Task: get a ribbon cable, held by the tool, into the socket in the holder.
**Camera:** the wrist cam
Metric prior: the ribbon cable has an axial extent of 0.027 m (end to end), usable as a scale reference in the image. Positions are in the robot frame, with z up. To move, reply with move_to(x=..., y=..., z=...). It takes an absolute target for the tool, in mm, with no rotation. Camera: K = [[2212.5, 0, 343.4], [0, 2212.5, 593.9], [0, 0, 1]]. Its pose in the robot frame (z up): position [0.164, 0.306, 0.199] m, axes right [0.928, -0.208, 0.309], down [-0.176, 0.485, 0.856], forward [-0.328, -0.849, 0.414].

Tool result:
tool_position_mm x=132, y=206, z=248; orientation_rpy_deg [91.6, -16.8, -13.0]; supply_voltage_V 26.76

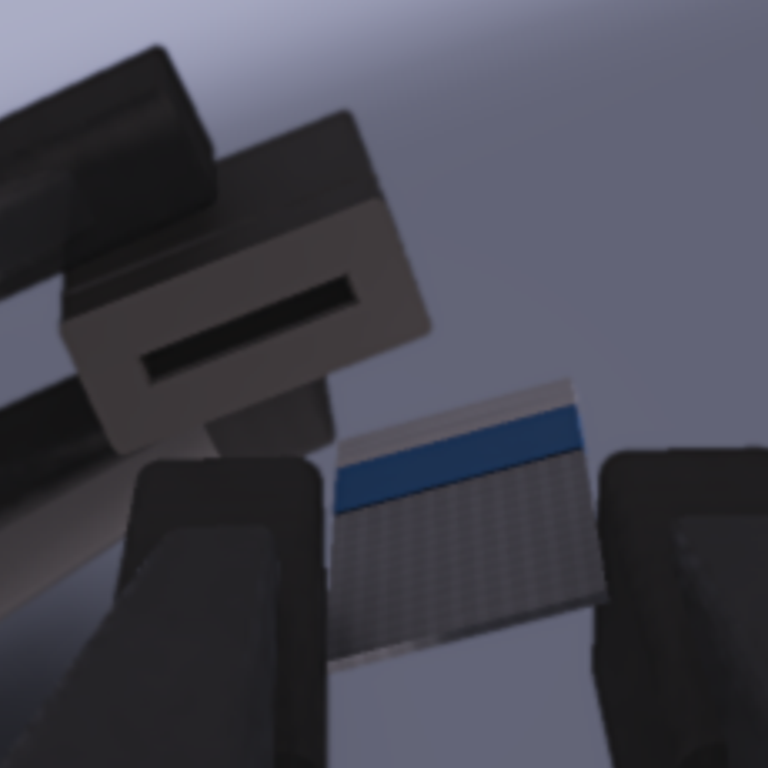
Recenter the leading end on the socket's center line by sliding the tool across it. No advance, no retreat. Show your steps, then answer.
Now at x=132, y=206, z=248
Move by x=-11, y=3, z=-1
x: 132 - 11 = 121
y: 206 + 3 = 209
z: 248 - 1 = 247
So: move_to(x=121, y=209, z=247)
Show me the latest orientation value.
[91.6, -16.8, -13.0]
